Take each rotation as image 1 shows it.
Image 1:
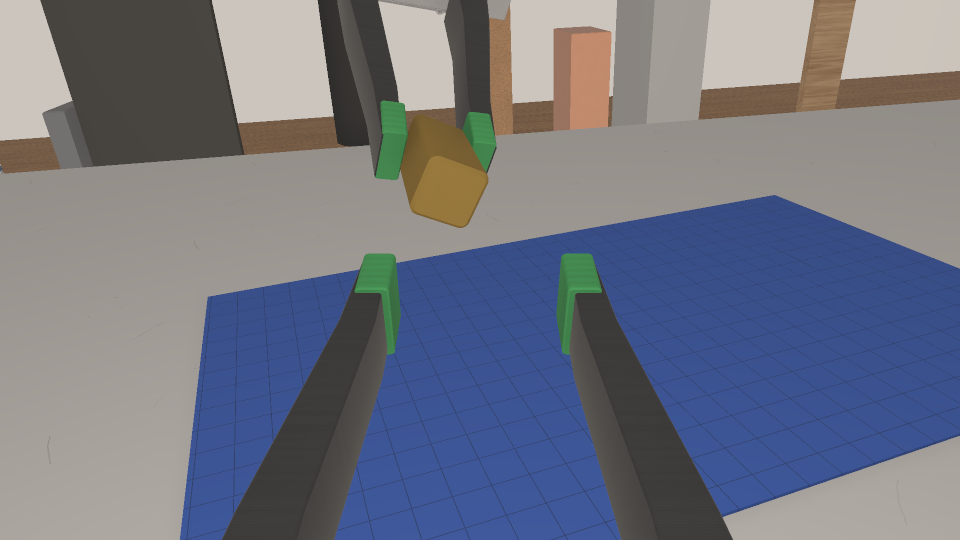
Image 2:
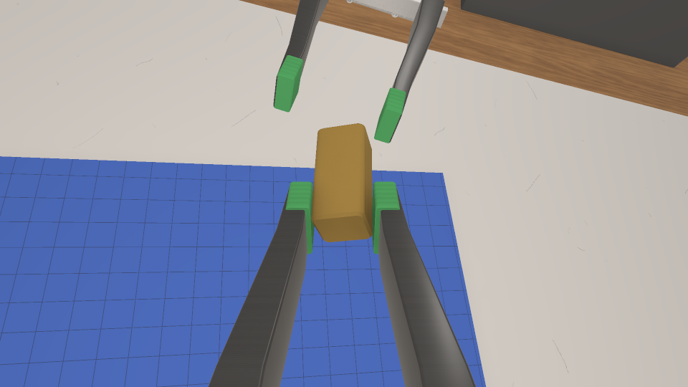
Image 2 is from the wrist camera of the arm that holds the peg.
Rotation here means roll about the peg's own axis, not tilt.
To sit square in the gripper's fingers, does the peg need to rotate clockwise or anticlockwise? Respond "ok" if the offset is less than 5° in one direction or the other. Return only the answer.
anticlockwise
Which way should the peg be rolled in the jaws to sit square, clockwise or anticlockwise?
anticlockwise
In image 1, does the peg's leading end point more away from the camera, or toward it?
toward
